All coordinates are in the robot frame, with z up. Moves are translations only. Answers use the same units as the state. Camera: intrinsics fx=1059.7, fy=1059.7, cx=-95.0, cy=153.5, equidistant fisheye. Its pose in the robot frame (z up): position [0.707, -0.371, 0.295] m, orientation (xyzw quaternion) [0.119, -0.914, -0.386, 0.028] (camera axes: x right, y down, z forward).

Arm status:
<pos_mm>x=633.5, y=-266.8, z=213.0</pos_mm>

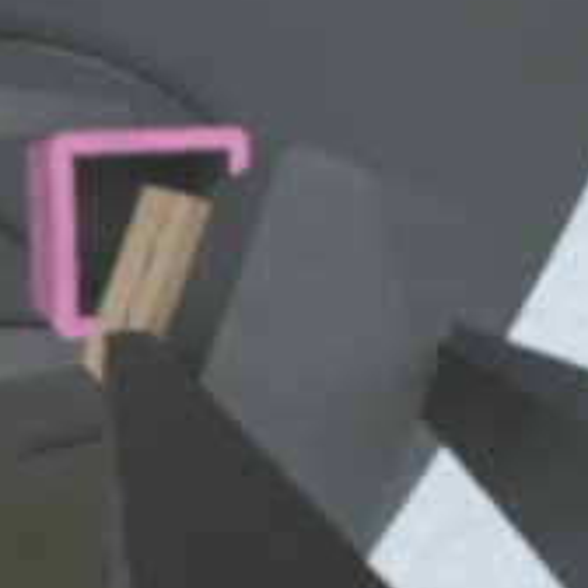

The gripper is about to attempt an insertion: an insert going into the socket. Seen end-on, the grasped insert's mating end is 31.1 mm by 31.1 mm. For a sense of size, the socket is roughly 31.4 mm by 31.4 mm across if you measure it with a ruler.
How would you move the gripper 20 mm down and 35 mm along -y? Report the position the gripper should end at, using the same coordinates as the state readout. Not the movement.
x=633.5, y=-301.8, z=193.0

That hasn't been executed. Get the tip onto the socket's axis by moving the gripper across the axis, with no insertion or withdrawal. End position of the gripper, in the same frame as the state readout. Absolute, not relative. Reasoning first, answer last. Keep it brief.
Now at x=633.5, y=-266.8, z=213.0
Move by x=2.9, y=-6.7, z=-7.6
x: 633.5 + 2.9 = 636.4
y: -266.8 - 6.7 = -273.5
z: 213.0 - 7.6 = 205.4
=> x=636.4, y=-273.5, z=205.4
